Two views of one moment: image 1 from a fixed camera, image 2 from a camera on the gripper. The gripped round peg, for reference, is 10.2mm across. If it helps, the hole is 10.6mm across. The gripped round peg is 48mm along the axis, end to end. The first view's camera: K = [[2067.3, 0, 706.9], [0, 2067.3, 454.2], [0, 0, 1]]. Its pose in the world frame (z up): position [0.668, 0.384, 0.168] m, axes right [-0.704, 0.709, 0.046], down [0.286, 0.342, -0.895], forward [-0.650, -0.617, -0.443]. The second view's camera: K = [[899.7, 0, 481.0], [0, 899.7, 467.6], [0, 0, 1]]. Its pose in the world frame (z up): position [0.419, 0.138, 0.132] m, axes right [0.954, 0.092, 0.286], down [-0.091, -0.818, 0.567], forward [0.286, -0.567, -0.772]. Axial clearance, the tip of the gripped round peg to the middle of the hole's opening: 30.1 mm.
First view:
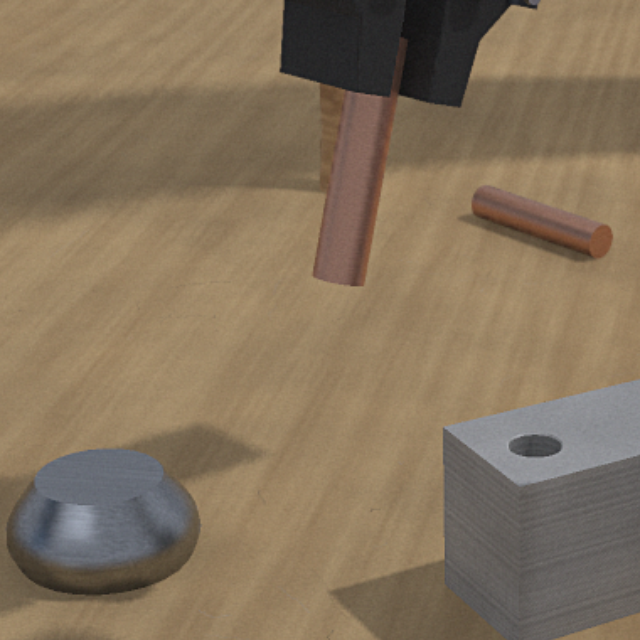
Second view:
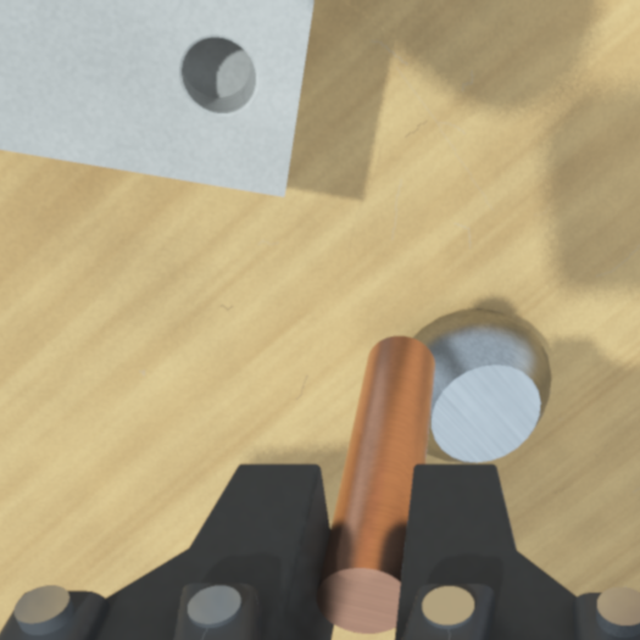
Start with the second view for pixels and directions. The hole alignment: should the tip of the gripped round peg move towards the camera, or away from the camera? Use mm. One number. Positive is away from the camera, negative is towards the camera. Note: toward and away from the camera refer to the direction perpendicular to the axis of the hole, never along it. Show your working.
The second view: leading end at (401, 365), hole at (219, 76)
The first view: leading end at (338, 280), hole at (535, 444)
Let g be the gap along the axis, d the offset away from the second view's camera, and s the offset to the right in the second view
s ≈ 9.4 mm
In the second view it looks 42.5 mm out along the axis: 0.22 g + 0.97 d - 0.14 s = 42.5
In the first view it looks 31.6 mm out along the axis: 0.9 g + 0.21 d - 0.39 s = 31.6
Solving: g = 30.2 mm, d = 38.3 mm
Answer: -38.3

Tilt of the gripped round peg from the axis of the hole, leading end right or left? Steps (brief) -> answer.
Leading end at (401, 365)
30 mm back along its center line: (380, 494)
If it were straight, that would be at (454, 482)
The difference has a component of 72.6 px left
At about 8.13 px/mm, that's 72.6 / 8.13 = 8.9 mm
Its rear end leans asin(8.9 / 30) = 17° that way, so its leading end points right
Answer: right
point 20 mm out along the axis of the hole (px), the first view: (536, 352)
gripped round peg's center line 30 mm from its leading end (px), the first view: (365, 127)
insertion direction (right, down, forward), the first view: [-0.05, 0.90, 0.44]
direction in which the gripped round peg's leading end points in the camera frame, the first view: [-0.21, 0.96, 0.19]
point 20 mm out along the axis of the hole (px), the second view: (229, 112)
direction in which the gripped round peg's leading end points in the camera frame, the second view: [0.01, -0.62, 0.79]
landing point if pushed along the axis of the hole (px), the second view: (364, 283)
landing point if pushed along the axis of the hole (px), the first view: (343, 419)
